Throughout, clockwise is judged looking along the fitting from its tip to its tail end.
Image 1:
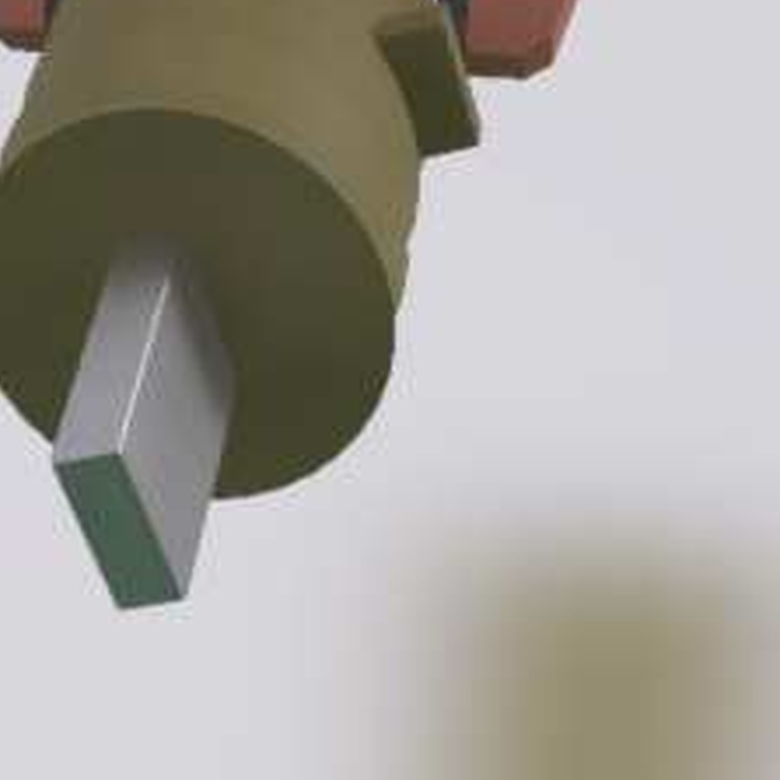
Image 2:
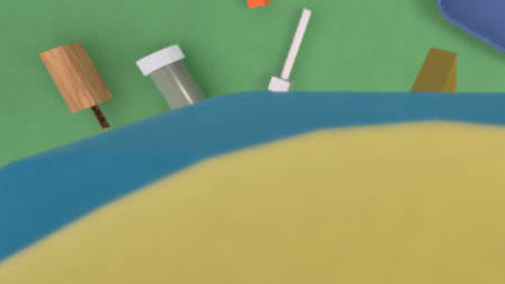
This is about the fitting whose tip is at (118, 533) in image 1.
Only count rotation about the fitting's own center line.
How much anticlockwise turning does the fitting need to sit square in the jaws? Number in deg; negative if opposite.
-18
